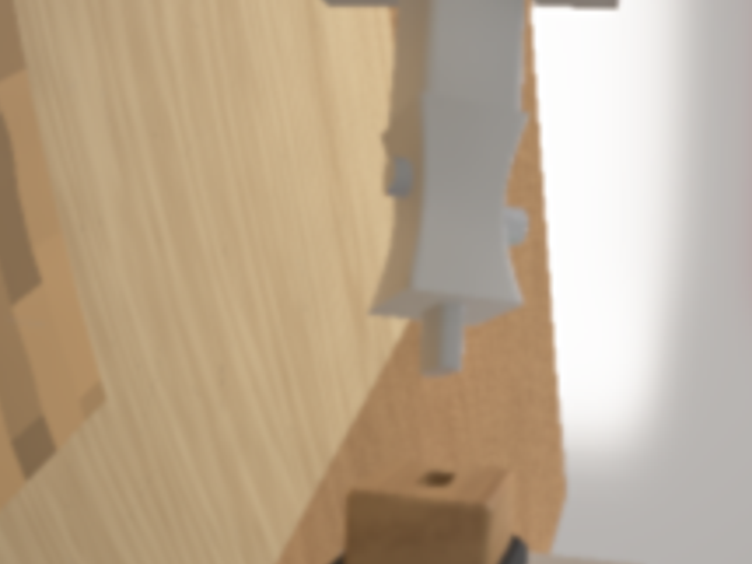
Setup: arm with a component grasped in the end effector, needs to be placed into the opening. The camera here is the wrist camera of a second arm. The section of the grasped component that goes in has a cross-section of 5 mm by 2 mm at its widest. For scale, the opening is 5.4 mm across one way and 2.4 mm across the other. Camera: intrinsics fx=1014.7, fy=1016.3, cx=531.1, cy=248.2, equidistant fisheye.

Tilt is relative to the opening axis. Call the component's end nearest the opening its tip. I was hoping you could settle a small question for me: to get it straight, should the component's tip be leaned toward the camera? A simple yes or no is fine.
No
